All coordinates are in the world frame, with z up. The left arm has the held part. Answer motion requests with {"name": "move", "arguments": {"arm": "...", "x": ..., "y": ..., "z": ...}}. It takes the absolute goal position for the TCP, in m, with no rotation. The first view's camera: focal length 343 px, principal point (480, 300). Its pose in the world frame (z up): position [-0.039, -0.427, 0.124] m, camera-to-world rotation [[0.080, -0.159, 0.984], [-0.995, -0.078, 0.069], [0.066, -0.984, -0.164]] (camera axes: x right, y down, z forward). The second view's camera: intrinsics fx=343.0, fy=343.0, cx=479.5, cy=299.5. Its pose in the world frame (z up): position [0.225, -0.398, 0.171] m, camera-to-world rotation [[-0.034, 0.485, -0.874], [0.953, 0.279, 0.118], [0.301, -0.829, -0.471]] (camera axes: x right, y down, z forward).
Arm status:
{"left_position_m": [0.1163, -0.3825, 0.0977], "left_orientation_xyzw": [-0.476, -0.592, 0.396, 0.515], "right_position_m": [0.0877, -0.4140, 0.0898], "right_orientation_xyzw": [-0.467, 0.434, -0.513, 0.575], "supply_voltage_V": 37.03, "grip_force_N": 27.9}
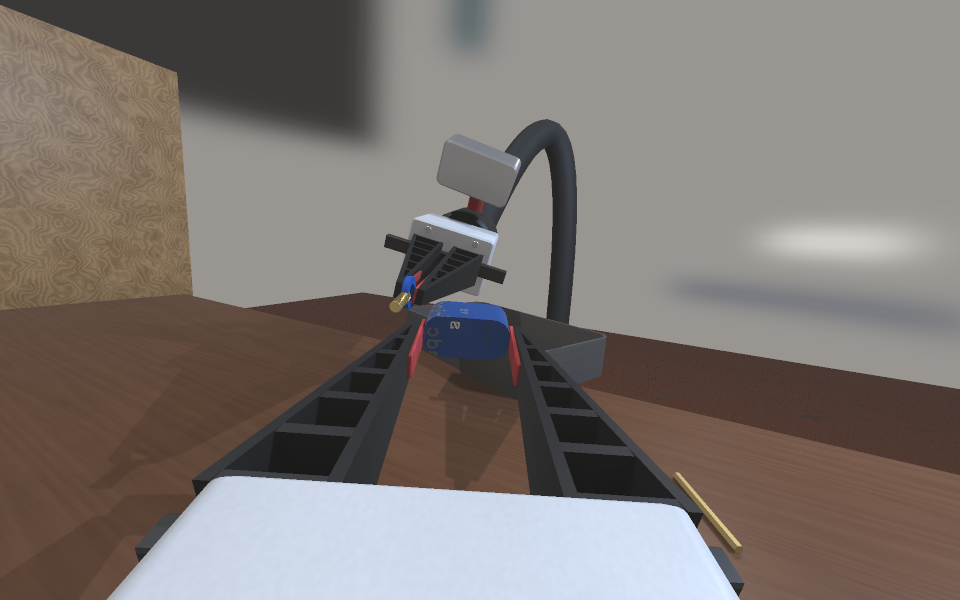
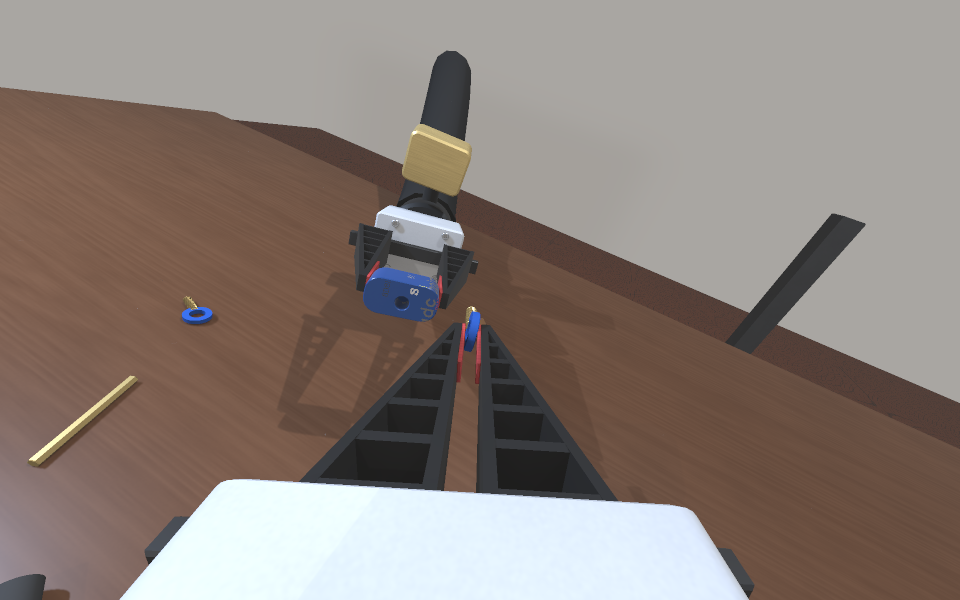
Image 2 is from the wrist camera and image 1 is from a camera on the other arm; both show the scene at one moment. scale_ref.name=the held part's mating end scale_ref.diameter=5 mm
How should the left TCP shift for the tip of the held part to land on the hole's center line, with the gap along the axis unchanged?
{"name": "move", "arguments": {"arm": "left", "x": 0.1199, "y": -0.4121, "z": 0.0932}}
